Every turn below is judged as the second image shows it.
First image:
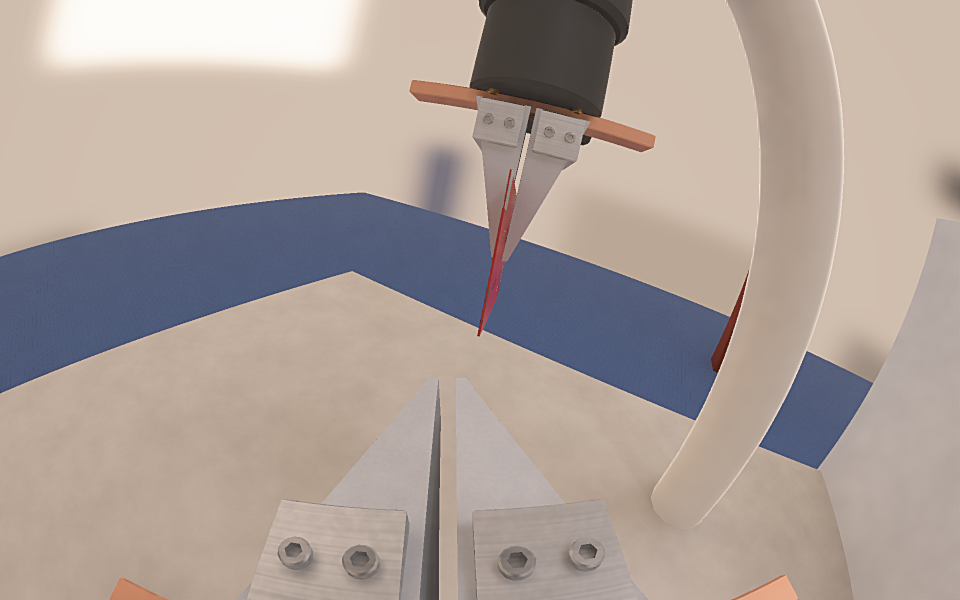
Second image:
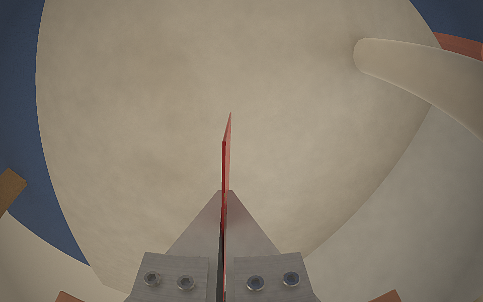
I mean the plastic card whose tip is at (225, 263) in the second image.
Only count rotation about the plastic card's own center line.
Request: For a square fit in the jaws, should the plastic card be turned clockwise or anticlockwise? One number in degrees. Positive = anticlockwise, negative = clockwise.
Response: 2
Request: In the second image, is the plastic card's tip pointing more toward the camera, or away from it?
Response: Away
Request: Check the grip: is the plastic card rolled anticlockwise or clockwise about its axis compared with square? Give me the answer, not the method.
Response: Clockwise
